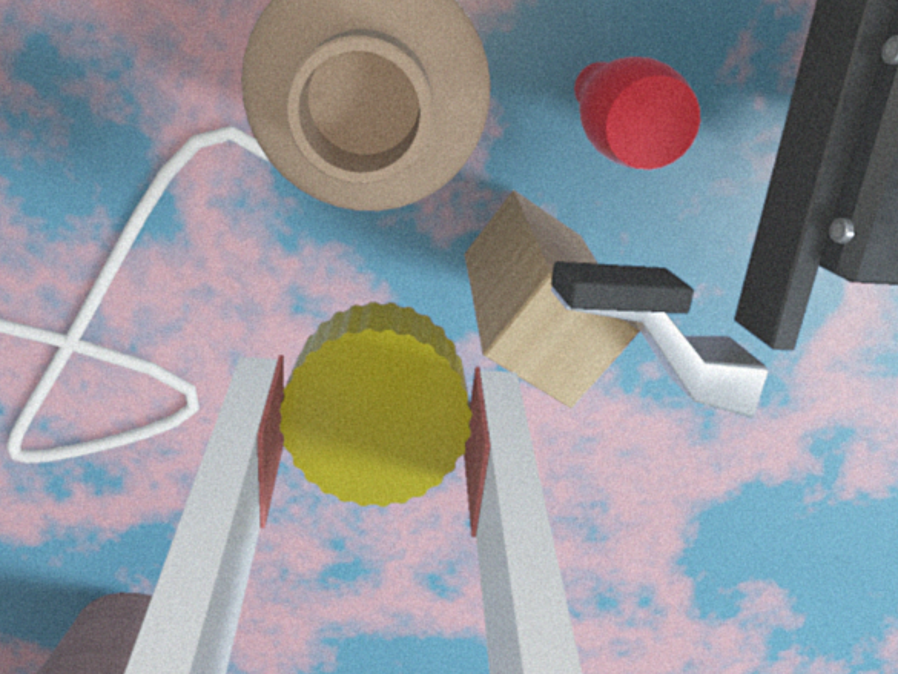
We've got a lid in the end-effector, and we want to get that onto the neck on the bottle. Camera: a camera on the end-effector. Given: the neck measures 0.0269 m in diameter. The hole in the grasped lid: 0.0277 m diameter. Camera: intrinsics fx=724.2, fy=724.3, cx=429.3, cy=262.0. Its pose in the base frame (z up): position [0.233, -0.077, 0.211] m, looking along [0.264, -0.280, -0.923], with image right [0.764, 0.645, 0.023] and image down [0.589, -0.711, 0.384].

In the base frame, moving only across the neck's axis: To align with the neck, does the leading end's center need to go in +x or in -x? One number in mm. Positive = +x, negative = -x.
-34
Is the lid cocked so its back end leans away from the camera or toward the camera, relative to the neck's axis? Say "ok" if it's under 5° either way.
toward
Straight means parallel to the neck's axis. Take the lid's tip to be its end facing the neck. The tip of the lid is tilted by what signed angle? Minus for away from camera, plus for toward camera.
-10°
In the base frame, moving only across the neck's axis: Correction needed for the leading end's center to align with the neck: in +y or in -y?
+y
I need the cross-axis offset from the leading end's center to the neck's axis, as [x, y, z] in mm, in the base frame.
[-33.6, 35.2, 0.0]
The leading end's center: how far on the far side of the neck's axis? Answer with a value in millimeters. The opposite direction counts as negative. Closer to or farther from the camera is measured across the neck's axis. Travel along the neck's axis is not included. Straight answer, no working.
47
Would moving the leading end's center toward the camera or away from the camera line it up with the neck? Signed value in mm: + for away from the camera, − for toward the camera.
-47
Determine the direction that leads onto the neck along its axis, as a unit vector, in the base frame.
[0.00, 0.00, -1.00]
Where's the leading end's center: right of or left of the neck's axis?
right
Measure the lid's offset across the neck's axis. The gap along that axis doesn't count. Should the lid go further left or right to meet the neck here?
left
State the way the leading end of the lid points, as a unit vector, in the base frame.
[0.11, -0.13, -0.99]
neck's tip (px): [359, 113]
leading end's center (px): [379, 383]
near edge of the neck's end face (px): [368, 40]
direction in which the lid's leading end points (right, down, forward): [-0.02, -0.22, 0.97]
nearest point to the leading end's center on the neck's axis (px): [354, 129]
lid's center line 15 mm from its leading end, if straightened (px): [376, 430]
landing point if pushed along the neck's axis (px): [382, 348]
